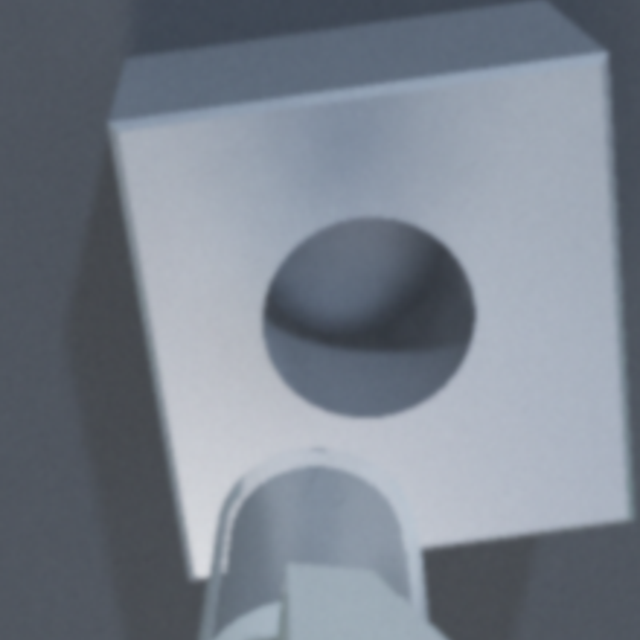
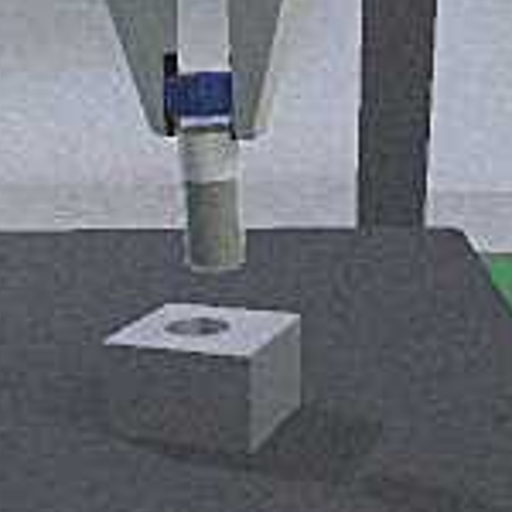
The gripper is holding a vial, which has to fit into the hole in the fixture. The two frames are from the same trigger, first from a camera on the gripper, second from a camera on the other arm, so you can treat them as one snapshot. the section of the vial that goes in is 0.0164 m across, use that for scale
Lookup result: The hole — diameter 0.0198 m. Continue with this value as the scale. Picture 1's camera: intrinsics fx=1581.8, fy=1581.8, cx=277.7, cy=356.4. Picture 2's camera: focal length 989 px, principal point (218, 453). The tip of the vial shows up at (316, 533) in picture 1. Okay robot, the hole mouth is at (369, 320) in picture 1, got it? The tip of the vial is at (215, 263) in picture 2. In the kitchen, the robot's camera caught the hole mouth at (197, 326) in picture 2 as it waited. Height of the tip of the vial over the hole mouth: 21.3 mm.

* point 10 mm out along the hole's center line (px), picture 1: (379, 361)
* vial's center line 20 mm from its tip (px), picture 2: (211, 192)
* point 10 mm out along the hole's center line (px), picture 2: (196, 294)
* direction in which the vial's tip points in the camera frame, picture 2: [0.06, 0.89, 0.45]
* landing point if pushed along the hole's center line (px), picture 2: (217, 336)
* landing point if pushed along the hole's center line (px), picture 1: (303, 426)

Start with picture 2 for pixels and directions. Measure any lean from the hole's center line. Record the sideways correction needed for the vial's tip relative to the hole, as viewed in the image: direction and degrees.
Left, 2°

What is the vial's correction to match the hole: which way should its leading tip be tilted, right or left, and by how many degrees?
Left, 2 degrees

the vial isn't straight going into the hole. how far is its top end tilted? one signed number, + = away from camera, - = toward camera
-3°

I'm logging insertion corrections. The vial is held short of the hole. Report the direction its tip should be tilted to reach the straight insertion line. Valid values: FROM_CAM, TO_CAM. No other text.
TO_CAM

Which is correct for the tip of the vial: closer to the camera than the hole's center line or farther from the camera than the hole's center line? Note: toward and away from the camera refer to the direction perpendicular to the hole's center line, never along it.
closer

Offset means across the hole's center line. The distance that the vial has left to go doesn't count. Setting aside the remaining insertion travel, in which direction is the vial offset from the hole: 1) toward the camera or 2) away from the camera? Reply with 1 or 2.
1

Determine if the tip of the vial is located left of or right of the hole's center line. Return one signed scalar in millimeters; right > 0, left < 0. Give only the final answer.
5.8
